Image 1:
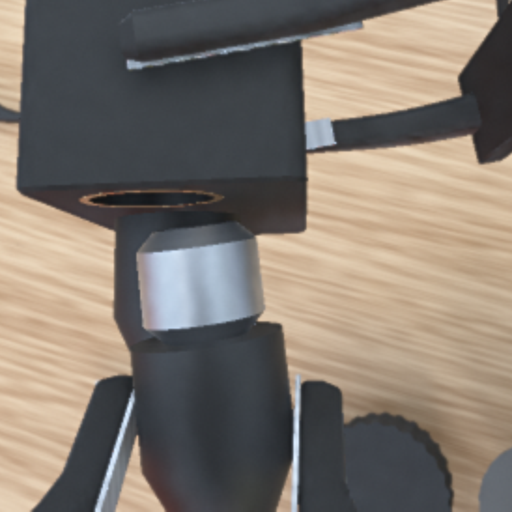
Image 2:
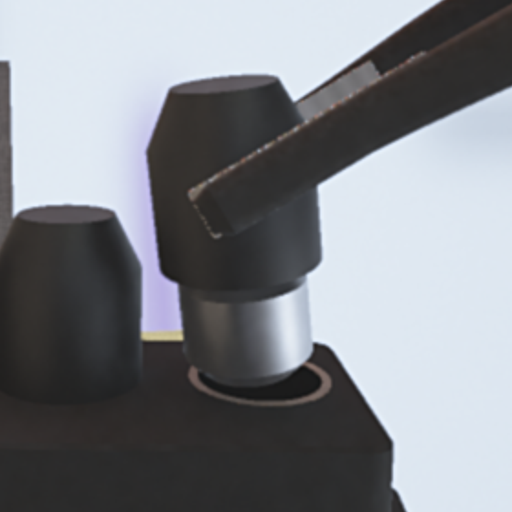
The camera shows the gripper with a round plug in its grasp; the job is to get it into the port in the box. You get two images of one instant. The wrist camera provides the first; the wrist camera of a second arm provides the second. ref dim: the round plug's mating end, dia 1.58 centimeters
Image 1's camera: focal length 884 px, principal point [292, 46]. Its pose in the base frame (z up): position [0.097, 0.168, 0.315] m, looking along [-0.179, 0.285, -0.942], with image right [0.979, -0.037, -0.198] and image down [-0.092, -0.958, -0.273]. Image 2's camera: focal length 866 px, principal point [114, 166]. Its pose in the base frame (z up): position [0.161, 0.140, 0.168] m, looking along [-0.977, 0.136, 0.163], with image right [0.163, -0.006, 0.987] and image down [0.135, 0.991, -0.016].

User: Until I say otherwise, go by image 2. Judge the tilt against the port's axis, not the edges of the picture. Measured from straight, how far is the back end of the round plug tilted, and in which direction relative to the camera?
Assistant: 6°, toward the camera
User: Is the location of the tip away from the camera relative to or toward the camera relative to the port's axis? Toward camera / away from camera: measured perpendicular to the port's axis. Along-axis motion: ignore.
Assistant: toward
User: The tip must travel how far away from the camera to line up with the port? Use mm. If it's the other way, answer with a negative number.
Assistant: 5.6
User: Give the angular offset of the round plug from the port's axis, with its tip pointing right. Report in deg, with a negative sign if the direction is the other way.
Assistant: 6
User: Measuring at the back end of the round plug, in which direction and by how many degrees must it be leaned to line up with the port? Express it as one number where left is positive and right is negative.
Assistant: -6°
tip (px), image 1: [195, 226]
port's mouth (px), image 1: [152, 199]
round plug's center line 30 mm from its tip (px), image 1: [221, 467]
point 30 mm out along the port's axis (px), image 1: [150, 449]
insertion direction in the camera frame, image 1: [-0.04, -0.96, 0.28]
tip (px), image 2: [249, 365]
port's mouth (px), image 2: [259, 377]
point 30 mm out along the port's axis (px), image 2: [265, 150]
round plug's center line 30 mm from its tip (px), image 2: [227, 131]
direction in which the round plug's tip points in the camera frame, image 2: [0.12, 0.97, 0.22]
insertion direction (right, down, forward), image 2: [0.00, 0.99, 0.14]
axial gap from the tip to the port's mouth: 3.5 mm
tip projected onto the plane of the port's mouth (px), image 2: [248, 392]
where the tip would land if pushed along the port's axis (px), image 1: [194, 199]
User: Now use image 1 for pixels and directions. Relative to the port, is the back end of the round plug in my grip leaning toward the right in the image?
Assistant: Yes
